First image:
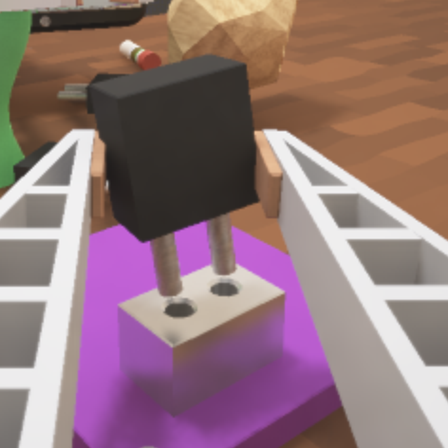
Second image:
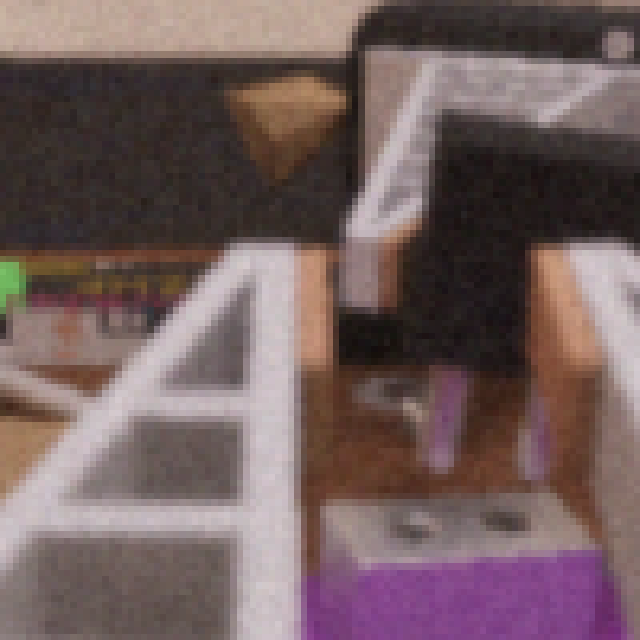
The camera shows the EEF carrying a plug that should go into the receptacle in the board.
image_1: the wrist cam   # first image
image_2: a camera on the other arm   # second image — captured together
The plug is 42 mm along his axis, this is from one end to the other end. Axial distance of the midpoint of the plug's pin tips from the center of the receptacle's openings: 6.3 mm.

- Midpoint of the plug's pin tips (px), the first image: [198, 279]
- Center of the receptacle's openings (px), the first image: [202, 296]
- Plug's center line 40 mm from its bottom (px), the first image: [168, 82]
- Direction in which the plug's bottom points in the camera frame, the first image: [0.16, 0.95, 0.28]
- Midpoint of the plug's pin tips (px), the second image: [484, 466]
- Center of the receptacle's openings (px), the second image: [460, 524]
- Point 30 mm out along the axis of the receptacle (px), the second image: [478, 284]
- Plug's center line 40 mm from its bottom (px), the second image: [549, 151]
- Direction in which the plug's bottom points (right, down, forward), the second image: [-0.16, 0.94, 0.30]
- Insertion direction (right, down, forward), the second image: [-0.04, 0.97, 0.24]
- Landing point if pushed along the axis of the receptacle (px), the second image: [480, 514]
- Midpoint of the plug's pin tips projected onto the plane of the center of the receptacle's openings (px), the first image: [198, 307]
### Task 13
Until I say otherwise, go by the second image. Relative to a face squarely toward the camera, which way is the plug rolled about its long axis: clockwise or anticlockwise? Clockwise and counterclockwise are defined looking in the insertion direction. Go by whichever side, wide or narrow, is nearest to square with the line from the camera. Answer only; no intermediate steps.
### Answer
Anticlockwise
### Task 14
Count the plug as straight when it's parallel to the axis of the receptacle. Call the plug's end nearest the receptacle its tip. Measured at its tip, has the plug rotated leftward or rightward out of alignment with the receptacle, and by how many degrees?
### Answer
Leftward, 6.9°
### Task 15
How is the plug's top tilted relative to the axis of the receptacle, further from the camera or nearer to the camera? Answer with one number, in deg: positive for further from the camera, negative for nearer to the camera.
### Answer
-3.5
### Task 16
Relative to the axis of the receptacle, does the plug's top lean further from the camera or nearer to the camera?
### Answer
Nearer
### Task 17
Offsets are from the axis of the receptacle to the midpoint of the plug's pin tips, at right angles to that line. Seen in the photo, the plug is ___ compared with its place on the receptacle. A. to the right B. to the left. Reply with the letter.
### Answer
A
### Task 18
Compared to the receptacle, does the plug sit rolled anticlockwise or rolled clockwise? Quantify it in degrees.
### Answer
Clockwise, 12.1°
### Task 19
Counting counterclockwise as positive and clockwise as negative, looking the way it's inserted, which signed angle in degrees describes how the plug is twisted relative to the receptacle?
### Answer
-12.1°
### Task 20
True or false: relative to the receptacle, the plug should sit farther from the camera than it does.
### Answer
False
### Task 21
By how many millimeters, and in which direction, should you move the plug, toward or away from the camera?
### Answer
3.4 mm toward the camera
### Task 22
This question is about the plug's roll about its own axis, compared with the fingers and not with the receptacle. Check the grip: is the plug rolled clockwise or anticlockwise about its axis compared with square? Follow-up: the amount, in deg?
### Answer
Anticlockwise, 23.1°
